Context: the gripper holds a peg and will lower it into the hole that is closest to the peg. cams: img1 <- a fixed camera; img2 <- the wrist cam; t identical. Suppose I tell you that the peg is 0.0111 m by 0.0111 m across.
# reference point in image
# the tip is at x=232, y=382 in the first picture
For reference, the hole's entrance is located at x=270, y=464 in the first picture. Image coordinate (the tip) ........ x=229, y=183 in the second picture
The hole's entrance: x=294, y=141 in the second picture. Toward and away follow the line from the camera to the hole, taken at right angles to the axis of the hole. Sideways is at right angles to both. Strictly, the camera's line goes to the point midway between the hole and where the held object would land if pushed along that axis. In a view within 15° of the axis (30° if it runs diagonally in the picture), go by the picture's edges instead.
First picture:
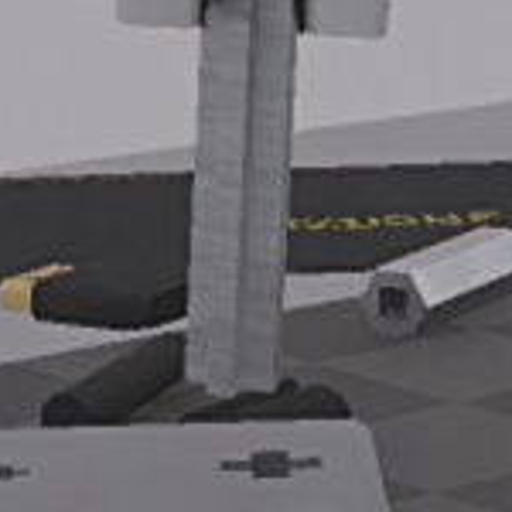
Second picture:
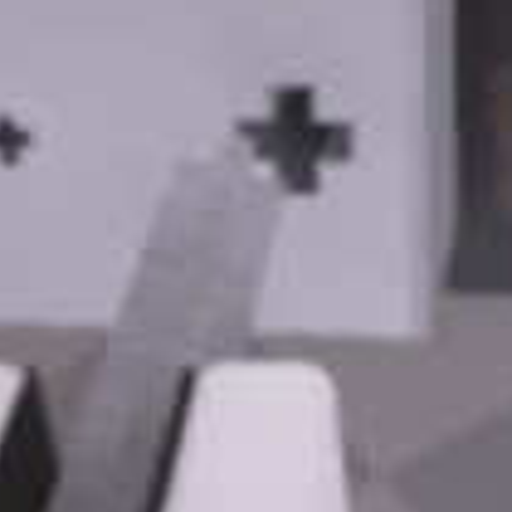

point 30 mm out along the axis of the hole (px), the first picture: x=264, y=228
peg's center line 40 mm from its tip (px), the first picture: x=247, y=65
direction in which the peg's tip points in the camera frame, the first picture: [-0.08, 0.95, 0.31]
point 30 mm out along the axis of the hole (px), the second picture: x=227, y=278
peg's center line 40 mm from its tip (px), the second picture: x=150, y=439
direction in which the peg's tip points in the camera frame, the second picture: [0.00, -0.62, 0.79]
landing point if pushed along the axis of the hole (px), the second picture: x=253, y=140
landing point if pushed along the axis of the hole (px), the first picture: x=234, y=465
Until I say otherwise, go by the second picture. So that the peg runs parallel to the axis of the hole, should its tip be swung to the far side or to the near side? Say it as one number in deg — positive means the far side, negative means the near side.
+1
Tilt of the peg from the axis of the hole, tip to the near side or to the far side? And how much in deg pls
near side, 1 degree
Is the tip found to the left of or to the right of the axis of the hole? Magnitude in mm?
left, 3.9 mm
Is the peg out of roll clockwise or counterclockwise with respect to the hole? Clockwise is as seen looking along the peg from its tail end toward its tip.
clockwise
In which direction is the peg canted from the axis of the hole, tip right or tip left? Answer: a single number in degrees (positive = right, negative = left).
-6
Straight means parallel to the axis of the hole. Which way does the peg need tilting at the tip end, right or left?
Right
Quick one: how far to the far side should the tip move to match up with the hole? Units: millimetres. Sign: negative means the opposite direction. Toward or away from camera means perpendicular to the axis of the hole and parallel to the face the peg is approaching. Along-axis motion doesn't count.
-2.2
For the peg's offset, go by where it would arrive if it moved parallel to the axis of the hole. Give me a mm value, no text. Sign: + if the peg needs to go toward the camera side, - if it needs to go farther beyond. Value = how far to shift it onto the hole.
2.2
